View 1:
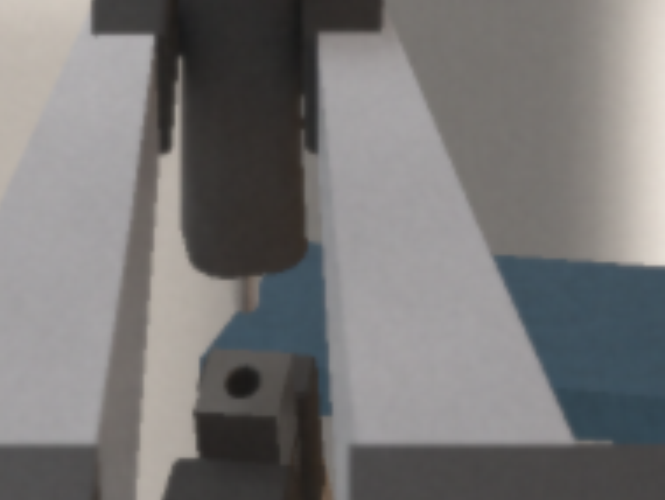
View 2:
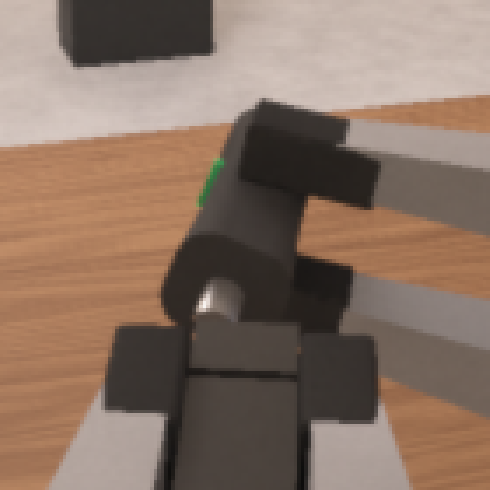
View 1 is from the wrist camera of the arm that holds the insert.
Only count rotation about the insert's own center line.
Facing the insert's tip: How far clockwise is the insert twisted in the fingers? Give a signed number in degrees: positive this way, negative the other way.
11
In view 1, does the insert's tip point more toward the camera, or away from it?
Away
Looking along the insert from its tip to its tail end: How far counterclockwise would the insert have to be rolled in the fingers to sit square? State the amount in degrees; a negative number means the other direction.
11
